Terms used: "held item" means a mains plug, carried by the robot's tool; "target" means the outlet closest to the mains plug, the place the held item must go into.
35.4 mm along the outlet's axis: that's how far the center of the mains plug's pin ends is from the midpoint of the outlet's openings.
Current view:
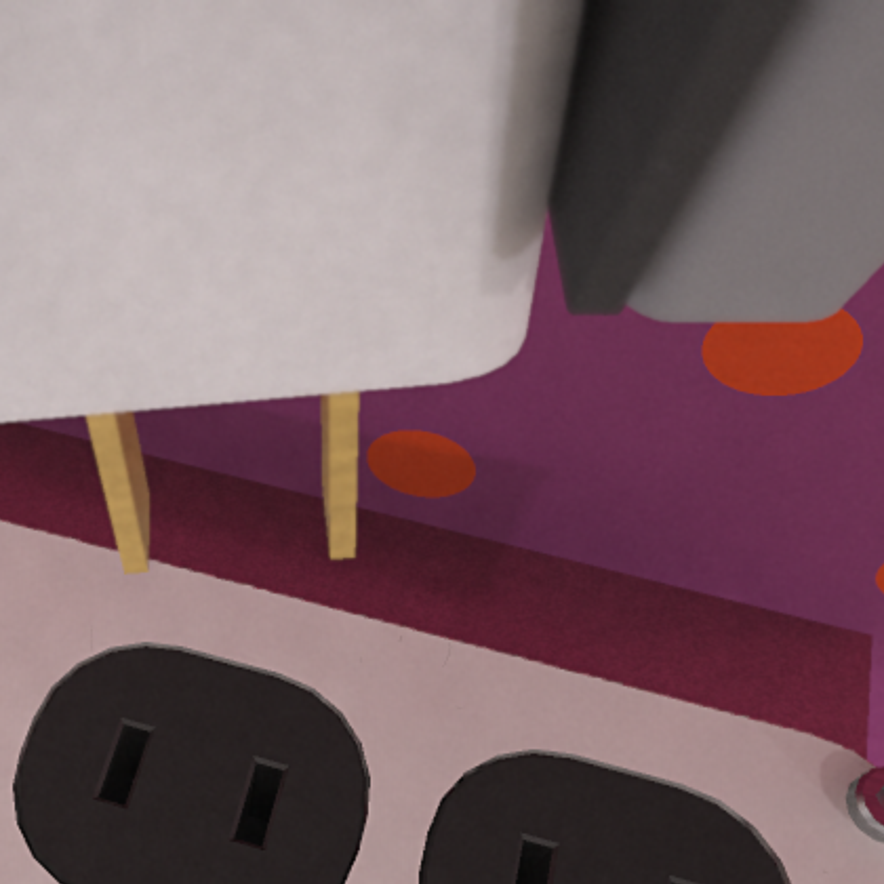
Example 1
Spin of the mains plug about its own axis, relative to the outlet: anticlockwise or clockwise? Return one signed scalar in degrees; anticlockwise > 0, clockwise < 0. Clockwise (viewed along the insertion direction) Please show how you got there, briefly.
Across its leading end, its midline runs from [126, 539] to [350, 522]
Matched to the outlet, that would run from [132, 513] to [347, 549]
So it's rolled about 18° anticlockwise
So: 18

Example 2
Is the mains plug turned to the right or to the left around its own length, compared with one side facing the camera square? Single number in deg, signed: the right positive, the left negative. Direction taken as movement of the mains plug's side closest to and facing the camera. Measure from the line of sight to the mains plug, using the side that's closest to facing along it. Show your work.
Across its leading end, its midline runs from [126, 539] to [350, 522]
Square to the camera, that would run from [126, 543] to [349, 518]
So it's rolled about 3° to the left
So: -3

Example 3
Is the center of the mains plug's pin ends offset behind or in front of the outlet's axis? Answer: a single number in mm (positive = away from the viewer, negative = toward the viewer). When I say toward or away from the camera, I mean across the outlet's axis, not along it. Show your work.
Leading end at [237, 530], outlet at [191, 782]
Gap along the axis ≈ 35.4 mm
Pushed straight in, it lands at [223, 731]
Its miss has a component of 51.8 px away from the viewer
Scale that way ≈ 10.42 px/mm
Offset = 51.8 / 10.42 = 5.0 mm
So: 5.0

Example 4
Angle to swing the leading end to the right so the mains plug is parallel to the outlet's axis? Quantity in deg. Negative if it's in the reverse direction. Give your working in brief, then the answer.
Leading end at [237, 530]
30 mm back along its center line: [187, 64]
If it were straight, that would be at [263, 134]
The difference has a component of 79.1 px to the left
At about 24.59 px/mm, that's 79.1 / 24.59 = 3.2 mm
Its back end leans asin(3.2 / 30) = 6° that way, so its leading end points to the right
So: -6

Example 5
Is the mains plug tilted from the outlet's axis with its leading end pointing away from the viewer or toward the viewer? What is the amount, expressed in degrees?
9° toward

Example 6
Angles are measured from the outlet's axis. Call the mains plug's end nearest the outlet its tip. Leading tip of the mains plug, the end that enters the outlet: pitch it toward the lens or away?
Away
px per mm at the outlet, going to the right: 11.1
